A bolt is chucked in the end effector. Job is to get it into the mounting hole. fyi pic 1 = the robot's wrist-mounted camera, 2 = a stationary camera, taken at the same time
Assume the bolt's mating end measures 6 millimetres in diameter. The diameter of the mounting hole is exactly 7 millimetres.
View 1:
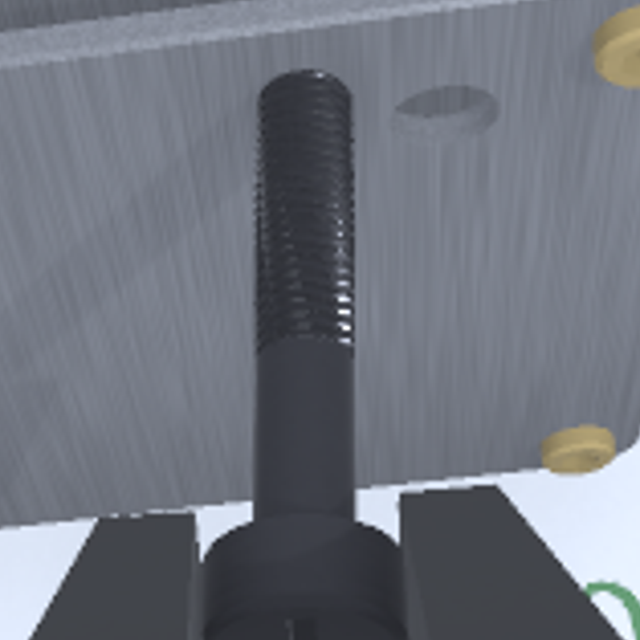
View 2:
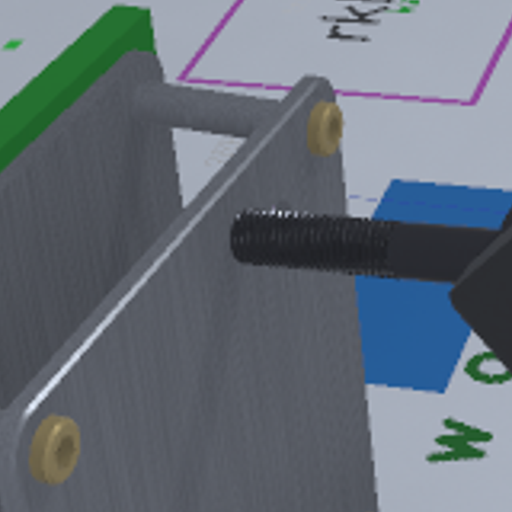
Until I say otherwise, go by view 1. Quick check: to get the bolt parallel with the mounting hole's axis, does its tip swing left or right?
left
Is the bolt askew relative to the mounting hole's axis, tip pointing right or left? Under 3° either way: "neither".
right
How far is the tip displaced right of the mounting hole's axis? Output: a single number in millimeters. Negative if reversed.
-8
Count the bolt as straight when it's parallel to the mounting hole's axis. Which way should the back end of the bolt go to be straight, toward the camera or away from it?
Away from the camera, by 9°.
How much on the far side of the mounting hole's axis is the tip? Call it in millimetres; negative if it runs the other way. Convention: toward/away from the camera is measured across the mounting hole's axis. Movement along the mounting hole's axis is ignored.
-5
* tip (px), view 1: [304, 100]
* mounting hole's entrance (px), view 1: [443, 117]
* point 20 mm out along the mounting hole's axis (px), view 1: [478, 407]
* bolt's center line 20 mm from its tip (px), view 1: [304, 374]
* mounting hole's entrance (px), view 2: [279, 231]
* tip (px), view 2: [244, 236]
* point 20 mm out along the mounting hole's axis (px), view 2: [447, 261]
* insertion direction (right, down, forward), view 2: [-0.90, -0.12, 0.43]
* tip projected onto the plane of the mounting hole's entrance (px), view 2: [239, 235]
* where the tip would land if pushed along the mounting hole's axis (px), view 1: [303, 91]
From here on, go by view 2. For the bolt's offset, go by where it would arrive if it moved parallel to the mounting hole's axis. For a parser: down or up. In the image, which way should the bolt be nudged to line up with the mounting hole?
up
